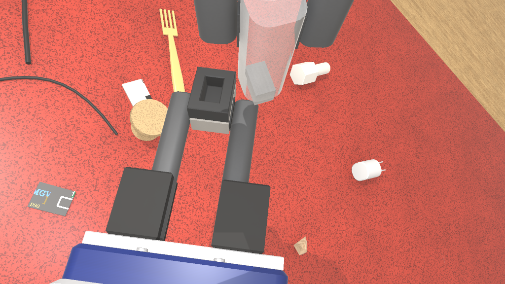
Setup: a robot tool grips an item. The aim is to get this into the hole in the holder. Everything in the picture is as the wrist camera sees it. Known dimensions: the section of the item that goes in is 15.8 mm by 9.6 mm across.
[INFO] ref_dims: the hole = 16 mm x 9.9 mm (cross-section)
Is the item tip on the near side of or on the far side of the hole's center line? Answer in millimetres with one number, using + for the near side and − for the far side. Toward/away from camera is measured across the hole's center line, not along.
7

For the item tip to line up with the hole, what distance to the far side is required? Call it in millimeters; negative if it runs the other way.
7

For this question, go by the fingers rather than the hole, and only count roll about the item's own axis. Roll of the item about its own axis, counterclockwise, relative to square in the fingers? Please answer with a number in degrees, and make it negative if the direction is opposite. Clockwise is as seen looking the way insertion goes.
19

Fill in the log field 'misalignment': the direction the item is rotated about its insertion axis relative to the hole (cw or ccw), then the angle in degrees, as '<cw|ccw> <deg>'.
ccw 26

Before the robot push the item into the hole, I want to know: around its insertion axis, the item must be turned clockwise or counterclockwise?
Clockwise

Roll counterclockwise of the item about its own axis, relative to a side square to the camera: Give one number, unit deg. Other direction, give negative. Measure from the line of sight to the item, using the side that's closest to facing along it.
28

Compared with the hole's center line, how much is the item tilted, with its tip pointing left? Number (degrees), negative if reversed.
0

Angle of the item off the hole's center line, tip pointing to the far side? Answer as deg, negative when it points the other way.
10
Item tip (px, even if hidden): (258, 89)
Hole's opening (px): (212, 88)
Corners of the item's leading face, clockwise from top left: (244, 78), (262, 73), (272, 100), (254, 105)
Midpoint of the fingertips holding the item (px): (267, 37)
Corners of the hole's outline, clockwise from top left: (205, 75), (223, 77), (219, 102), (199, 100)
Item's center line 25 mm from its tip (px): (263, 62)
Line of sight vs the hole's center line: 37°
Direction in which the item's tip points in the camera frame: [-0.05, 0.29, 0.96]
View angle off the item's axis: 27°
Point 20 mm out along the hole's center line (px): (209, 62)
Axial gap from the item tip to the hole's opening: 9 mm
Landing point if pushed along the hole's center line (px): (257, 99)
